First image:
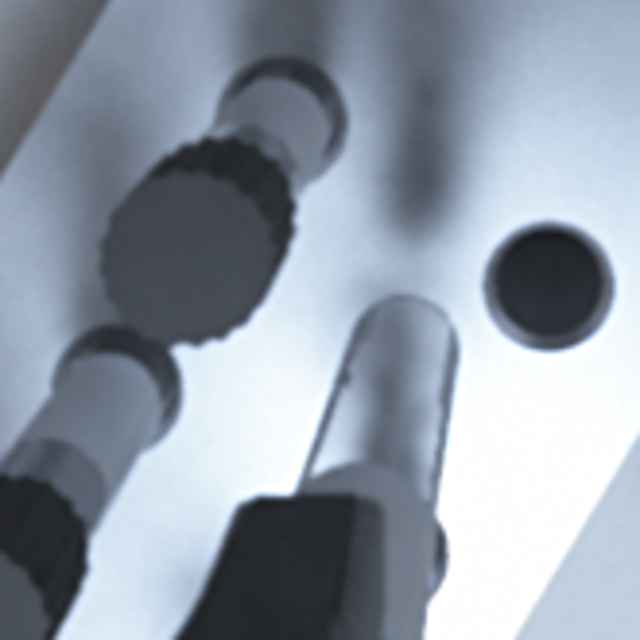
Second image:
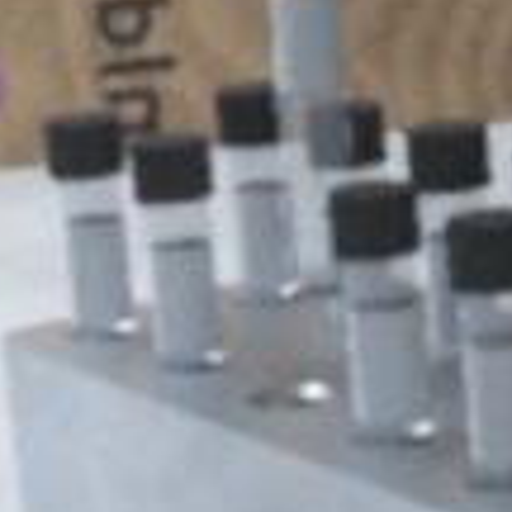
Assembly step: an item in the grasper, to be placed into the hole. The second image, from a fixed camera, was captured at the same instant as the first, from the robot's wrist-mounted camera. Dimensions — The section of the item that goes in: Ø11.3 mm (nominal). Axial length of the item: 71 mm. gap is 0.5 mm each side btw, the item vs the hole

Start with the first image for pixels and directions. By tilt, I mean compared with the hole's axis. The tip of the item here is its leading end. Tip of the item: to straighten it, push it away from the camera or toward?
Toward
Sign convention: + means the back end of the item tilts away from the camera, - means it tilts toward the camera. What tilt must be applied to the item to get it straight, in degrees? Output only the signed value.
+3
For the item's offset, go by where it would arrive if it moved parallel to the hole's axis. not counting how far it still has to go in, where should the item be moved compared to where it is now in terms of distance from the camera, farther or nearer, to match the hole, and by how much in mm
nearer, 1.5 mm
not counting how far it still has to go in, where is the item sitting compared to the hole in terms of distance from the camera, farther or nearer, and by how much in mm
farther, 1.5 mm
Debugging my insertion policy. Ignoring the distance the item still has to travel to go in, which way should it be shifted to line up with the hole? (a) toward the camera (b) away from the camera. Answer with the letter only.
a
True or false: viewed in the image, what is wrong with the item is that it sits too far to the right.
False
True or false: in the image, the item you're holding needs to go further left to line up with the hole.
False
